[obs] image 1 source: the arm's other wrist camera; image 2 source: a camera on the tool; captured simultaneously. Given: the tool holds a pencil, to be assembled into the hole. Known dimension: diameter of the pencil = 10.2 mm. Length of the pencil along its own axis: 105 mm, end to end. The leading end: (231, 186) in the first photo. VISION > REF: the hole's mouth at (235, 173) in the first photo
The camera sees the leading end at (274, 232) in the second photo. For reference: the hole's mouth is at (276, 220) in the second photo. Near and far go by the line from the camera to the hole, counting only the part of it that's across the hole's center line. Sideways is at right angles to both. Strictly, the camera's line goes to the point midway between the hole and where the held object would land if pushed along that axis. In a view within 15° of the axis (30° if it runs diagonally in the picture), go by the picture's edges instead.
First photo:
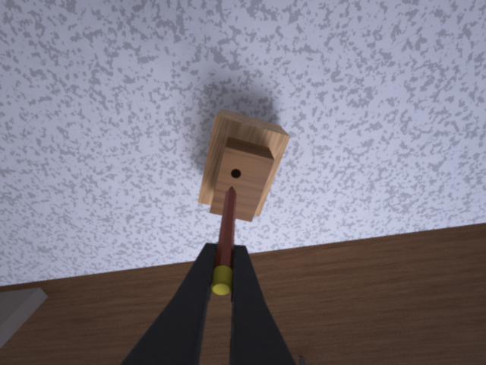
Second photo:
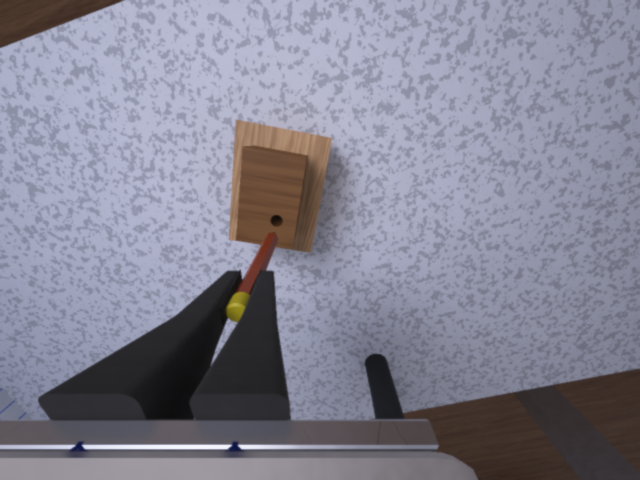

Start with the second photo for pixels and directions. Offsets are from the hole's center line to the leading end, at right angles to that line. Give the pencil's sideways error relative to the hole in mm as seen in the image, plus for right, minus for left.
+3 mm

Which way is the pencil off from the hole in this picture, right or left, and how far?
Right, 3 mm

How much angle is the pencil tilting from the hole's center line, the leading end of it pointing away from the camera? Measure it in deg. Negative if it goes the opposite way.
0
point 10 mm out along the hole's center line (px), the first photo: (235, 177)
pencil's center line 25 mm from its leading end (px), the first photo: (230, 200)
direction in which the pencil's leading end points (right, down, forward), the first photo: [0.01, -0.44, 0.90]
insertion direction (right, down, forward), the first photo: [0.01, -0.44, 0.90]
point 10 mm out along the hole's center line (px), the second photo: (274, 224)
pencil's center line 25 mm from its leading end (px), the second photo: (269, 244)

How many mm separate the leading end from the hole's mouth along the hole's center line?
Hard to tell from this far: roughly 14 to 39 mm. A closer look would settle it.
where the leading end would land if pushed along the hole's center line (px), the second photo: (279, 221)
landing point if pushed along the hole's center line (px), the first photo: (233, 173)
